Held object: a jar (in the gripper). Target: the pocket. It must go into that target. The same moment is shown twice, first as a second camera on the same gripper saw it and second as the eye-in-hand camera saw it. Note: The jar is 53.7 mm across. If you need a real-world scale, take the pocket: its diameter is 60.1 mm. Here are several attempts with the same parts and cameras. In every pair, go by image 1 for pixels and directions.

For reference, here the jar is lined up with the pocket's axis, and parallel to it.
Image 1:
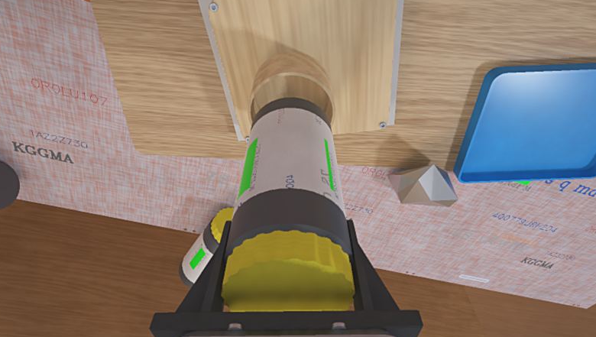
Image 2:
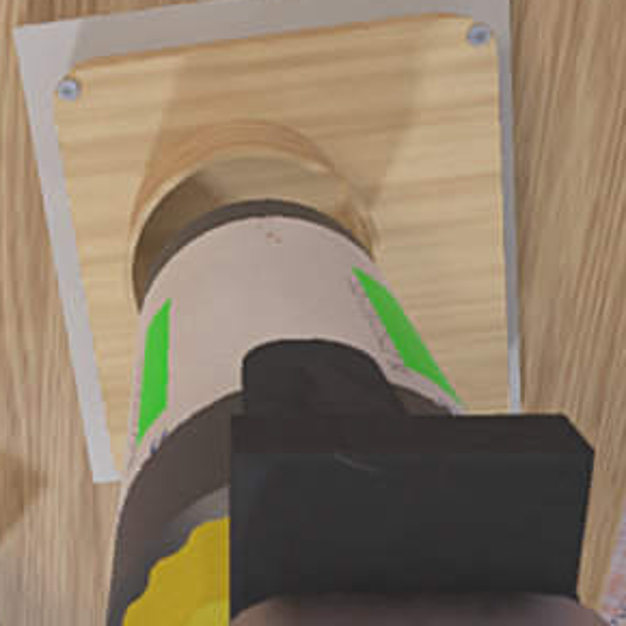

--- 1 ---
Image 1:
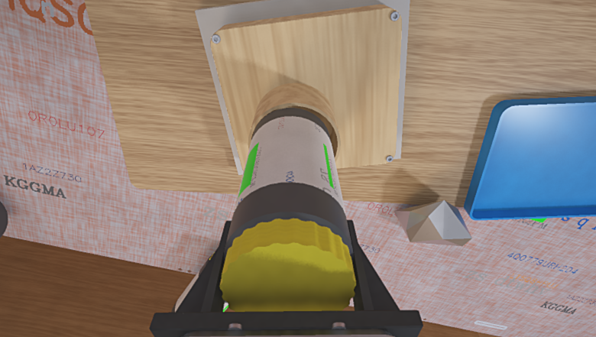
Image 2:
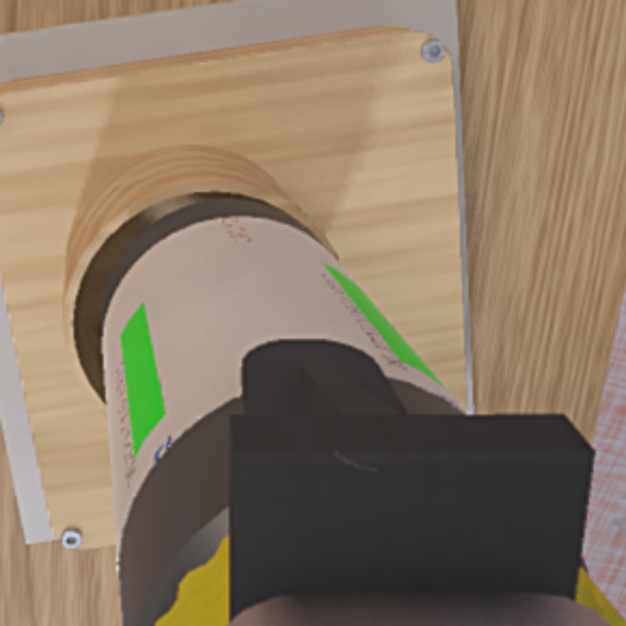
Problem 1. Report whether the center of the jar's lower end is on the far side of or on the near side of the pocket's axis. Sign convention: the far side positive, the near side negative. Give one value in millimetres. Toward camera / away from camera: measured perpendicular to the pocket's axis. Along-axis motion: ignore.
-2.9
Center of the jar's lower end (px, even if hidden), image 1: (291, 143)
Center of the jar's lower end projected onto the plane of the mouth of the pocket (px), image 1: (291, 142)

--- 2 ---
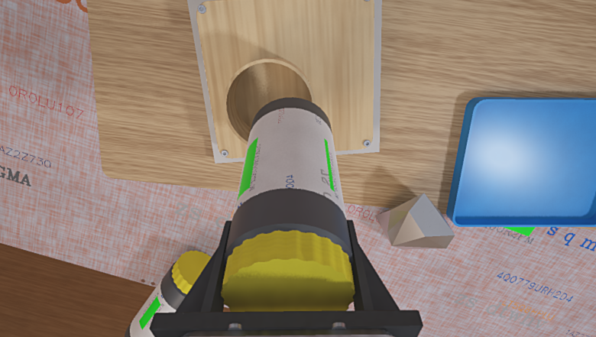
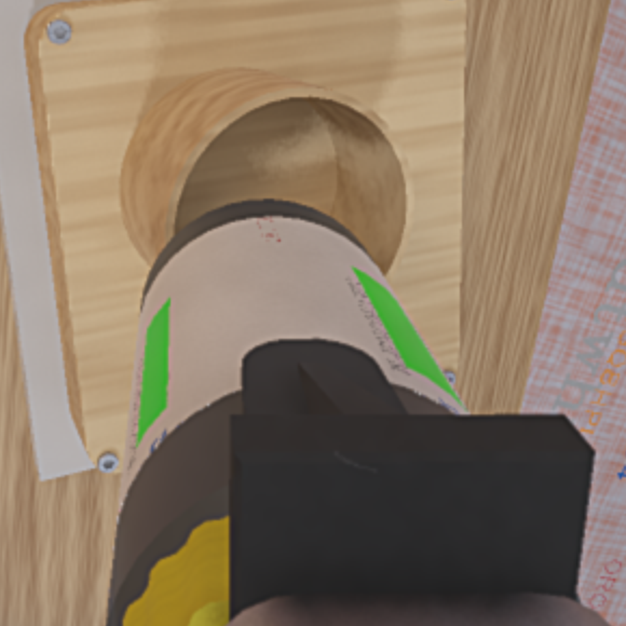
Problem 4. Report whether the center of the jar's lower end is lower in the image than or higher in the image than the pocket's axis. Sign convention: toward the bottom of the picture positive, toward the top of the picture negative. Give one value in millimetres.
14.3
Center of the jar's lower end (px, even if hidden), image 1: (291, 132)
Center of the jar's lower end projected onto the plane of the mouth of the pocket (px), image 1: (291, 127)
